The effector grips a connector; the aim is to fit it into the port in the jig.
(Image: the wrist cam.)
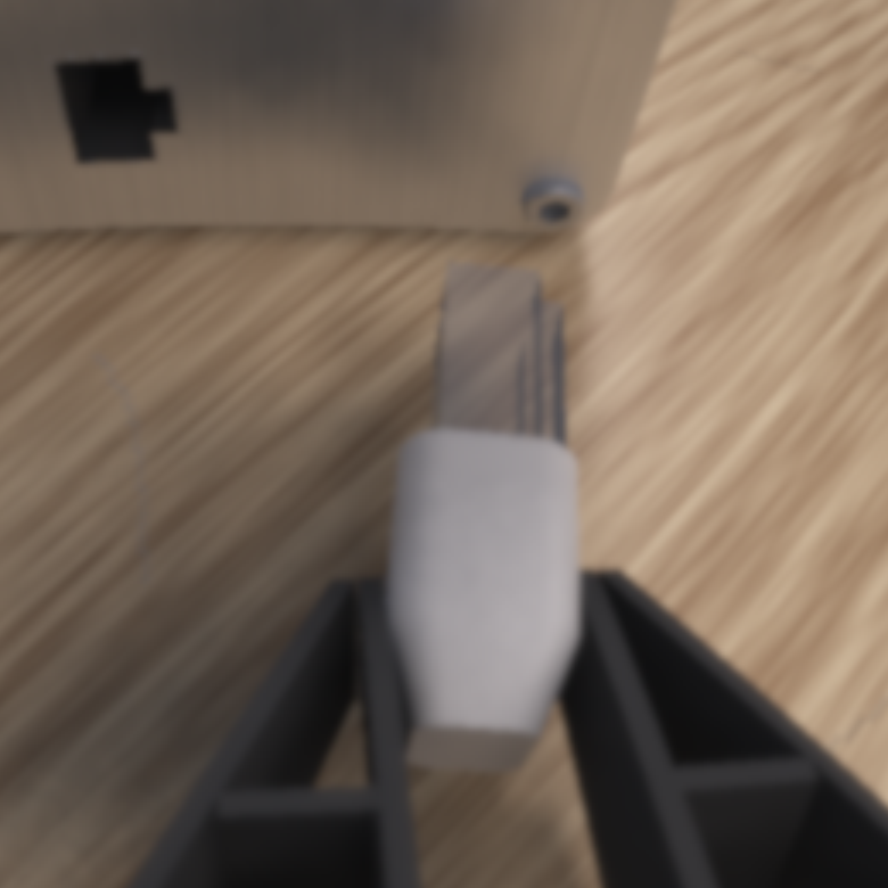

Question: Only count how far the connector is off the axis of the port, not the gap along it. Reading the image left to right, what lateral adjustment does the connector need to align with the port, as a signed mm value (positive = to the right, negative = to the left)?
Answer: -29.9 mm

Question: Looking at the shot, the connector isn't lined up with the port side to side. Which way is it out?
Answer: Right

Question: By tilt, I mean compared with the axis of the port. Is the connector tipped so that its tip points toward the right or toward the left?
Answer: Its tip points toward the right.

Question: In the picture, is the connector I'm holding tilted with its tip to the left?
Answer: No

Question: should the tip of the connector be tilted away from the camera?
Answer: no

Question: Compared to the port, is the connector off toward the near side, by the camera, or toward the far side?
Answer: Toward the far side, 2.4 mm.

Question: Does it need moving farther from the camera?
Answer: No.
